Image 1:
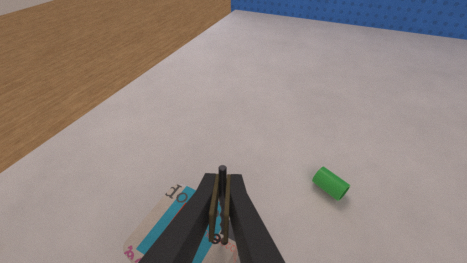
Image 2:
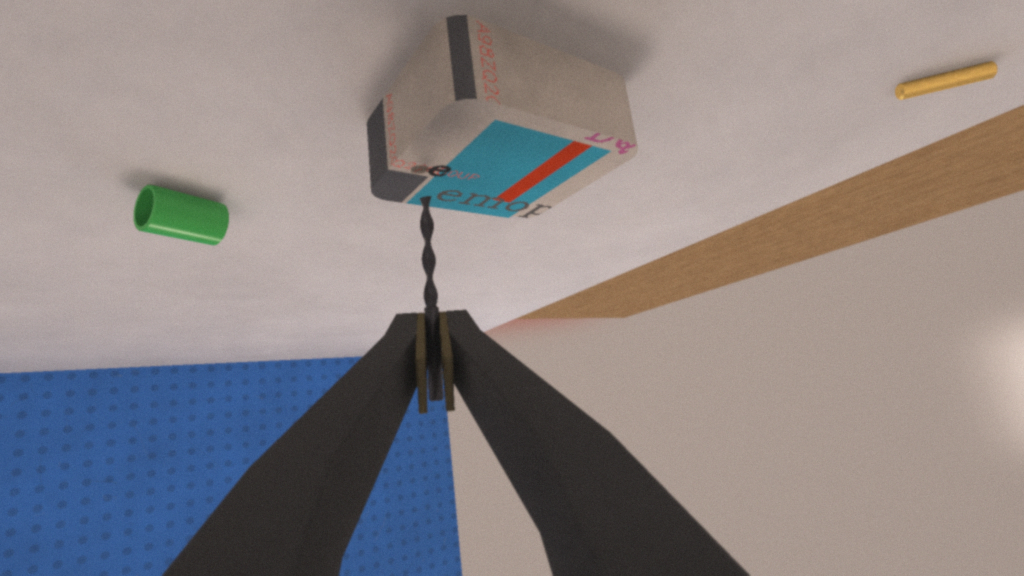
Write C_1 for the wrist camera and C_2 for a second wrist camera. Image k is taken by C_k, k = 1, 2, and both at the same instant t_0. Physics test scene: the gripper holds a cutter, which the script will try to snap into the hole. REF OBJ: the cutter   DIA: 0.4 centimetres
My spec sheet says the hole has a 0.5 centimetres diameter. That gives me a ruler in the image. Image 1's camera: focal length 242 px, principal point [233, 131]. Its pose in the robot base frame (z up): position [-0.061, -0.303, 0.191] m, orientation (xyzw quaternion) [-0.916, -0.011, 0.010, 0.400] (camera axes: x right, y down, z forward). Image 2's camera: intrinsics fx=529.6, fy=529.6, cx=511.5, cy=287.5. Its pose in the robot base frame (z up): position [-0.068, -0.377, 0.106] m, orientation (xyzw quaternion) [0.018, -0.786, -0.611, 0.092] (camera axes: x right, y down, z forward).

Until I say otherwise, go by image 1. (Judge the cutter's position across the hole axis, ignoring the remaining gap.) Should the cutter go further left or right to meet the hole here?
right
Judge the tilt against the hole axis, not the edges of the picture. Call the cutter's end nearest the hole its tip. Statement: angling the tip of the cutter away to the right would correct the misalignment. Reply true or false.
true
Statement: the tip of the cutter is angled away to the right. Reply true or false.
false
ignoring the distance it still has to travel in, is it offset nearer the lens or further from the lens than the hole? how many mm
further from the lens, 2.3 mm
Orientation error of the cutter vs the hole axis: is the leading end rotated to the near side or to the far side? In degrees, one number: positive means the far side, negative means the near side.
-6
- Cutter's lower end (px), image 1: [222, 232]
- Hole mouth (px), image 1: [224, 240]
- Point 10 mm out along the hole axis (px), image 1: [223, 234]
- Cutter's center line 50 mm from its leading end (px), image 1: [222, 177]
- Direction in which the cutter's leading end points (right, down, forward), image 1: [-0.03, 0.80, 0.60]
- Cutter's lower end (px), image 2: [425, 197]
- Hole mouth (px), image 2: [419, 169]
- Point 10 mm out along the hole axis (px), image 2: [422, 202]
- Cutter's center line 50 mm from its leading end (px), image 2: [434, 374]
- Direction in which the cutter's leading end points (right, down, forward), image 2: [-0.07, -0.99, 0.14]
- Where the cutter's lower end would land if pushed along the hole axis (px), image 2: [423, 173]
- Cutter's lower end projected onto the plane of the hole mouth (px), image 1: [223, 237]
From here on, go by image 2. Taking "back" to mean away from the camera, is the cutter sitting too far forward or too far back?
too far back
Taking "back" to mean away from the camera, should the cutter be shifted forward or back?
forward
